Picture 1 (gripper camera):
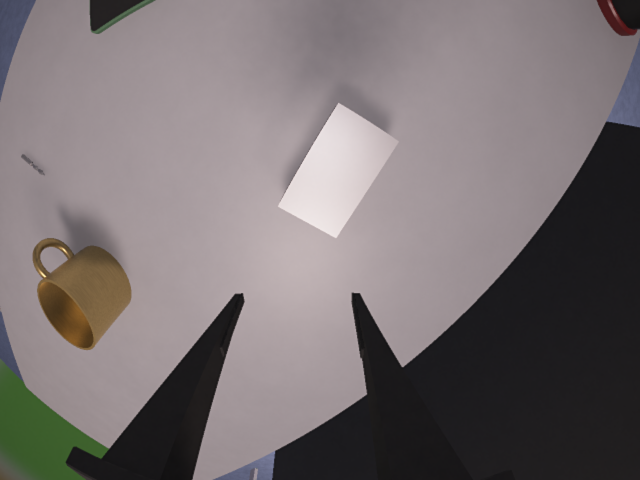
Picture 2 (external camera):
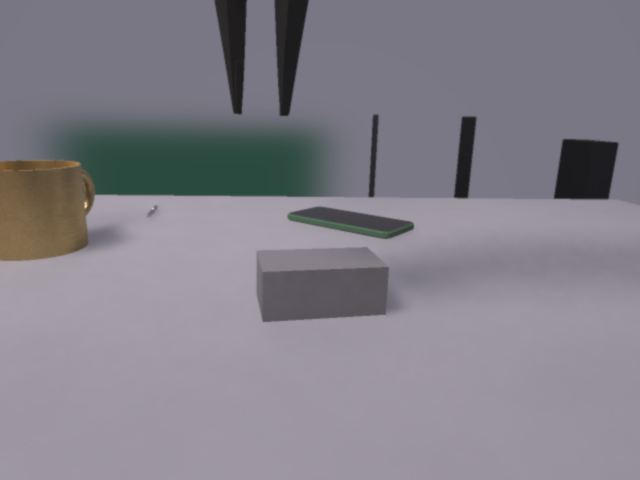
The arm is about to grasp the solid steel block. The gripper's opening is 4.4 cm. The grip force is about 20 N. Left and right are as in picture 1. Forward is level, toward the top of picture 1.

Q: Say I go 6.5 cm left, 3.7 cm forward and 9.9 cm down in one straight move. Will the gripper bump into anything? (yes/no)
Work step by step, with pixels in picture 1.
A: Path of the gripper's tip: (296, 297) to (215, 169)
Height above the table: 12.5 cm to 2.7 cm
Nothing is in the way.
Answer: no
